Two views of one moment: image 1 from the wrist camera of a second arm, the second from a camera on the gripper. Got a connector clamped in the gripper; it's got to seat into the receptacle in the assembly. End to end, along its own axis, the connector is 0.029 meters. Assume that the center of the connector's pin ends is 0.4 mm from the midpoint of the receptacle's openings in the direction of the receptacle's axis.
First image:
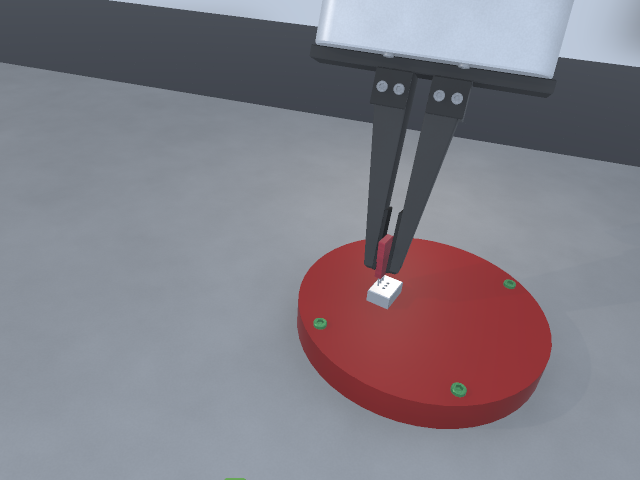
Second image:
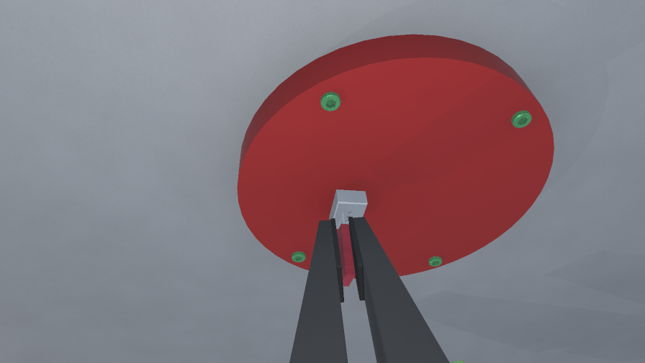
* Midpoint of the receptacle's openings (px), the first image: (385, 285)
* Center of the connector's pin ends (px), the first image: (380, 282)
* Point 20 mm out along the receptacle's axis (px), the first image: (391, 254)
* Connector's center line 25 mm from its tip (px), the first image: (385, 244)
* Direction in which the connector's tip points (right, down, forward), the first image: [-0.03, 0.80, 0.59]
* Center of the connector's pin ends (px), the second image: (341, 217)
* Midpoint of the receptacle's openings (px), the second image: (348, 217)
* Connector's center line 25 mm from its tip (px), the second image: (346, 271)
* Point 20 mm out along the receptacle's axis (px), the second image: (354, 257)
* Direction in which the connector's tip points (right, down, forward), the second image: [-0.05, -0.76, 0.64]
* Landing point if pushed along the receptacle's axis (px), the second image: (341, 216)
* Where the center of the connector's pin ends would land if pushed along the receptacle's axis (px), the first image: (380, 283)
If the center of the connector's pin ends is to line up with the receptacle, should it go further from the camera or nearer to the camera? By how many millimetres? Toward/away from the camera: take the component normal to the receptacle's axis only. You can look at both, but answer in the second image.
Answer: Further, 1.0 mm
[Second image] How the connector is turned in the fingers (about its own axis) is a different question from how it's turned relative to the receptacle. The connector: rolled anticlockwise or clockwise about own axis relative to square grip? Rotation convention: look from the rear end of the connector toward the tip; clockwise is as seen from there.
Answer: Clockwise
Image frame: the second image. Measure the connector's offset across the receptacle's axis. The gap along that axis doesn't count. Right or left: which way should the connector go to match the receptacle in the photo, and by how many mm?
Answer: Right, 3.0 mm
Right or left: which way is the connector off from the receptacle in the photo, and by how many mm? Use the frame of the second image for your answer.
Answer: Left, 3.0 mm
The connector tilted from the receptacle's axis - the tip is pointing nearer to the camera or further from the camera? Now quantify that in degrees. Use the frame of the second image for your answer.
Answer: Nearer, 4°
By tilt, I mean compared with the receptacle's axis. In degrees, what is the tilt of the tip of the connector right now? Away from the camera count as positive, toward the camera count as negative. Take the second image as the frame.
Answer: -4°
